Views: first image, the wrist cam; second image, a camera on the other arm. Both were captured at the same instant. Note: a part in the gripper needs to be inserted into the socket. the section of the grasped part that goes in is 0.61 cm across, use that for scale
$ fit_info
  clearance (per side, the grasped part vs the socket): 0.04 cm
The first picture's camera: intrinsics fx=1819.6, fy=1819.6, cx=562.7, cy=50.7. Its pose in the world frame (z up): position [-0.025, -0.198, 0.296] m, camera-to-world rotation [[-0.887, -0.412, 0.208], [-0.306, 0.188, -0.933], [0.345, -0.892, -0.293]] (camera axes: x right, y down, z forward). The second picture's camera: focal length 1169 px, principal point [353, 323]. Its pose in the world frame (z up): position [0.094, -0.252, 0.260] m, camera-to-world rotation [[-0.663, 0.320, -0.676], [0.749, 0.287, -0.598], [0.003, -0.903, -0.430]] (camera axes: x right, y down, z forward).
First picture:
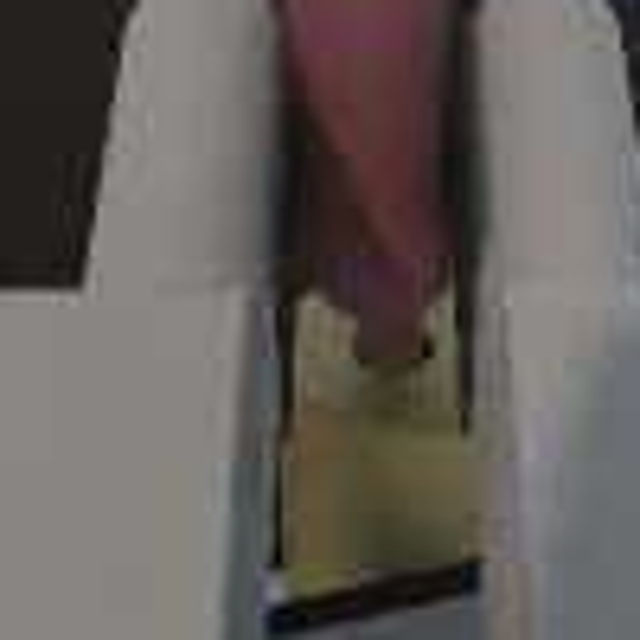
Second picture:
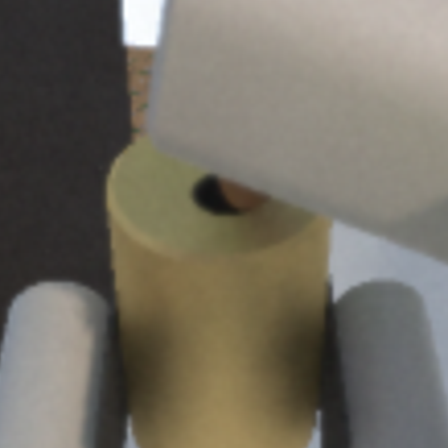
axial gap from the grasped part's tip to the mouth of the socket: 1 mm
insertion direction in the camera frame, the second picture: [-0.07, 0.69, 0.72]
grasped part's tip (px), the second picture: [245, 195]
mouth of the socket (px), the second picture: [226, 193]
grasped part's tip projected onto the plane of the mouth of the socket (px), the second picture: [245, 199]
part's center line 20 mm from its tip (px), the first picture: [381, 202]
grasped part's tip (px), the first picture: [391, 358]
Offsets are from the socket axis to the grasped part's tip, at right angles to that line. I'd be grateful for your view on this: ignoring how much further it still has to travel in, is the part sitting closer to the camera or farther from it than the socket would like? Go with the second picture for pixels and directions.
closer
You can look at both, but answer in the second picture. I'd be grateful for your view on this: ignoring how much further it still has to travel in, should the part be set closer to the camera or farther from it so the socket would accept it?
farther
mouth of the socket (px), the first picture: [393, 347]
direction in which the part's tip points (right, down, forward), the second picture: [-0.24, 0.60, 0.76]
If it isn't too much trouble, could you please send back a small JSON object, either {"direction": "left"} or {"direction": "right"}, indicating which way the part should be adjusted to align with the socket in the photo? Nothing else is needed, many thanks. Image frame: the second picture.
{"direction": "left"}
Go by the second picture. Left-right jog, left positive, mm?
2 mm
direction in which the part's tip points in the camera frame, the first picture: [-0.02, 0.76, 0.65]
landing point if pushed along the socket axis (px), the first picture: [391, 363]
